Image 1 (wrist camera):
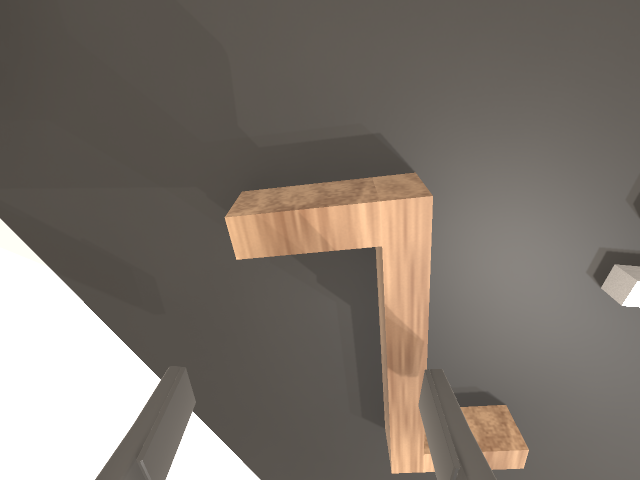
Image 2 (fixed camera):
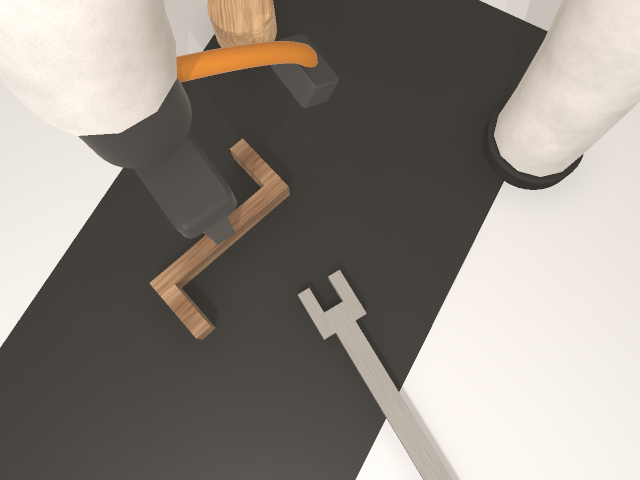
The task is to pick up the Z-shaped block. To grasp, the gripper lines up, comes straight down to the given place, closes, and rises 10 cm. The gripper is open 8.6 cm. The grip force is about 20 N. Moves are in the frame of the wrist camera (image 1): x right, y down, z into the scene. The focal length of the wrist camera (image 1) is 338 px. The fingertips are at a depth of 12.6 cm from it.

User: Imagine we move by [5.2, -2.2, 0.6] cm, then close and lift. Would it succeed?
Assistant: Yes

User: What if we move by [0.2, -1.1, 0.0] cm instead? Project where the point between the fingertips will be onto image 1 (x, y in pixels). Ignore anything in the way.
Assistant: [309, 356]

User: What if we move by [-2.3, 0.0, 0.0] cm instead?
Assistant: [243, 386]
